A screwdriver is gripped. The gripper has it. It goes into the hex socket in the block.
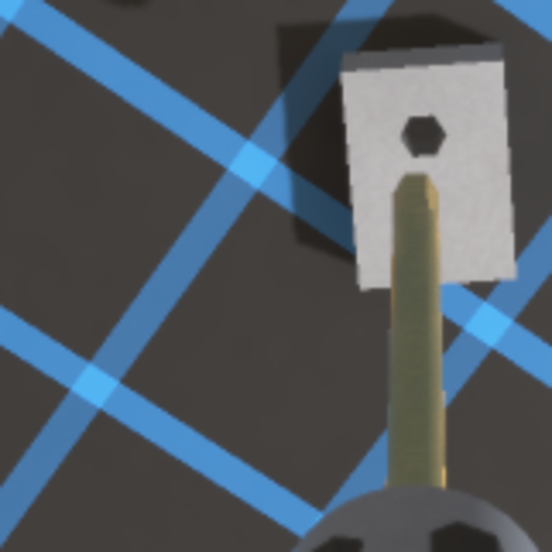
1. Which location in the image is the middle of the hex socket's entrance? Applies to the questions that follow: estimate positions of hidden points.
(423, 136)
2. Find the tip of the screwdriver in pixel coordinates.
(415, 191)
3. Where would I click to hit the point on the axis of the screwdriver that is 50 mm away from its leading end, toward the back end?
(415, 395)
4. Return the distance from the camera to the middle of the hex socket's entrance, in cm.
29.0 cm
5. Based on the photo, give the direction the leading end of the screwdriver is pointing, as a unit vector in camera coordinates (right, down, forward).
[0.00, -0.45, 0.89]
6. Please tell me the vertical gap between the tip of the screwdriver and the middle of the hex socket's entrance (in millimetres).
20.7 mm
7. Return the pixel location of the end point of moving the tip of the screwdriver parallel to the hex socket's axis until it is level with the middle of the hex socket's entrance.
(415, 125)
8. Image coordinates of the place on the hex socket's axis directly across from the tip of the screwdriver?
(423, 203)
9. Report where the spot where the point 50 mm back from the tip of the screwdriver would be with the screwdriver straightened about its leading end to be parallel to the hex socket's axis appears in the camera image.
(416, 397)
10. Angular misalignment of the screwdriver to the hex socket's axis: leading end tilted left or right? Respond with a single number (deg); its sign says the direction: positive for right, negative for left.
0
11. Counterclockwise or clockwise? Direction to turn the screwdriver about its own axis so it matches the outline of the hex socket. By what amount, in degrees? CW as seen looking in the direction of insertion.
counterclockwise, 4°
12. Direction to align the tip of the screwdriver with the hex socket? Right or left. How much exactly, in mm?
right, 0.7 mm
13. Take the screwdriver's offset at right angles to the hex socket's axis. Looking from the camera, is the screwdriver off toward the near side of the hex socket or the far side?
Near side
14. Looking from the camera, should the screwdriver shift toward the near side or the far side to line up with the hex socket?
Far side
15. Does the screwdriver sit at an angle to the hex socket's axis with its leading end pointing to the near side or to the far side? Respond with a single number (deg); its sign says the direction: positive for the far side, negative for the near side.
0
